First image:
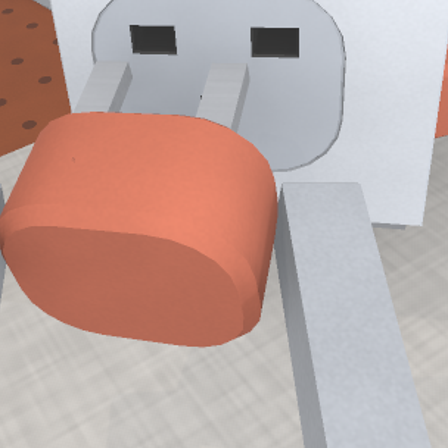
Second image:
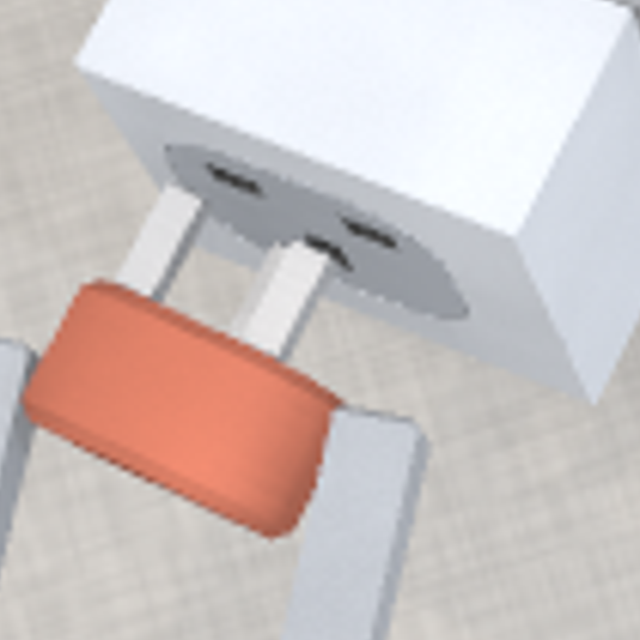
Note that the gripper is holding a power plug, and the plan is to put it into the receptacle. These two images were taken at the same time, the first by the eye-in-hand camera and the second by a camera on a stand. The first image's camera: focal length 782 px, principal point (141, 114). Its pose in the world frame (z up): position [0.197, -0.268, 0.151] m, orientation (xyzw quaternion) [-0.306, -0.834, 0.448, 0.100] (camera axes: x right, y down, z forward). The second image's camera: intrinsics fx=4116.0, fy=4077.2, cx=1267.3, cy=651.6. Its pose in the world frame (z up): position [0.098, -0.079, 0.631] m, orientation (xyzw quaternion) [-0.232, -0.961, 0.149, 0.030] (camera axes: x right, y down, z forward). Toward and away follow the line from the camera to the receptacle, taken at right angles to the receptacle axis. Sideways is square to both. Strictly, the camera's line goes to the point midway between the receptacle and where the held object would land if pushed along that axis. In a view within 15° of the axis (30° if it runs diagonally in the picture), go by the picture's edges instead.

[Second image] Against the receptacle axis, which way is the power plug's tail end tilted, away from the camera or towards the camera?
Away
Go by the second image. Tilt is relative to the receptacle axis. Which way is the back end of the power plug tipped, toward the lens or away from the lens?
Away from the lens
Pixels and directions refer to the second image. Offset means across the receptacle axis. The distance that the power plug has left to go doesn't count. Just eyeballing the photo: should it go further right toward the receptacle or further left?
It should go further right.
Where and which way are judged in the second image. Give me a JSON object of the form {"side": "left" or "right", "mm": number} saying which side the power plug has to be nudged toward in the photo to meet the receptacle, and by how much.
{"side": "right", "mm": 4.6}
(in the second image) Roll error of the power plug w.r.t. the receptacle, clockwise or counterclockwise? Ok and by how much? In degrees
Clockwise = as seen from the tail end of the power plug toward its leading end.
Counterclockwise, 4°
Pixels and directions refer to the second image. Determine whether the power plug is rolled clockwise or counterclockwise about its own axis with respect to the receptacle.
Counterclockwise
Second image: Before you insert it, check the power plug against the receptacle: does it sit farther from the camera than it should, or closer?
Farther
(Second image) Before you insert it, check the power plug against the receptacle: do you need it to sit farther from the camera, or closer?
Closer
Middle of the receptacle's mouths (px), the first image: (215, 85)
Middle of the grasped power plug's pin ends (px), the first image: (181, 105)
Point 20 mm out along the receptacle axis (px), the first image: (198, 151)
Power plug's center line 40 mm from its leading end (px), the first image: (123, 285)
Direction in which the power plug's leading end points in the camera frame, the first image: [0.26, -0.71, 0.66]
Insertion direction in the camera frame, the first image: [0.22, -0.59, 0.78]
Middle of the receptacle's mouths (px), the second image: (317, 232)
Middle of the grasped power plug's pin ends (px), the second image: (278, 238)
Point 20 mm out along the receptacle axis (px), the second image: (256, 348)
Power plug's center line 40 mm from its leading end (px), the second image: (153, 474)
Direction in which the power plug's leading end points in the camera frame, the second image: [0.44, -0.89, 0.10]
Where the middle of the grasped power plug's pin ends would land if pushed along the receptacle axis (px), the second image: (284, 227)
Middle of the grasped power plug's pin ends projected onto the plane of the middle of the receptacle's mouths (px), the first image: (183, 99)
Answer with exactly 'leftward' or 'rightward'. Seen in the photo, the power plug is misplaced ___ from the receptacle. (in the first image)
leftward
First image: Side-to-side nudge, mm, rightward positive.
5.1 mm
